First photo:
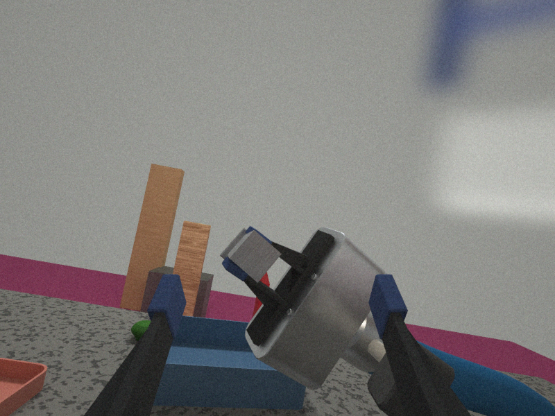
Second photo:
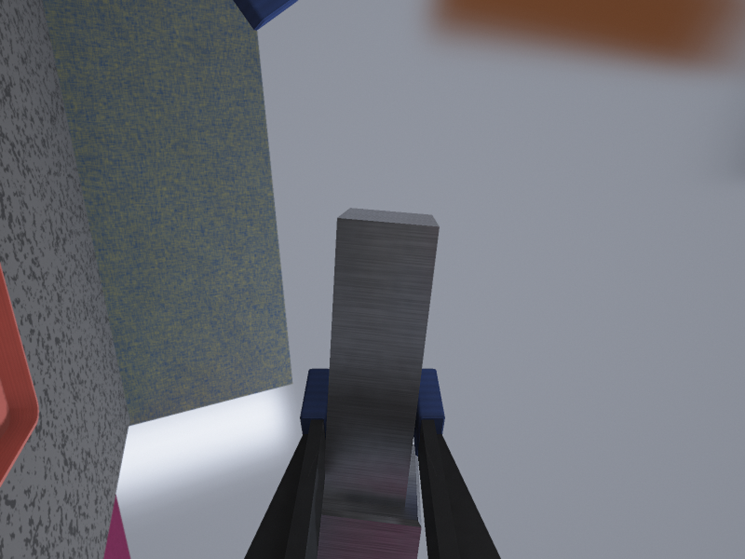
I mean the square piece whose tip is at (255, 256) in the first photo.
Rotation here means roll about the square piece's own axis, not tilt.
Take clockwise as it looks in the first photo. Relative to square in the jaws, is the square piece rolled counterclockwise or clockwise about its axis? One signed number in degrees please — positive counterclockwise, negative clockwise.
-4
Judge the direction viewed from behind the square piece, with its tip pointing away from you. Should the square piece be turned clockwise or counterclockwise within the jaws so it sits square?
clockwise
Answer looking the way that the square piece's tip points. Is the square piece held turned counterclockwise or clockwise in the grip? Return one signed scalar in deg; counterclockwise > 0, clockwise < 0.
4
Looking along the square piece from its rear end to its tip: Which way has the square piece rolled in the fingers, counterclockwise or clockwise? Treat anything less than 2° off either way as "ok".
counterclockwise
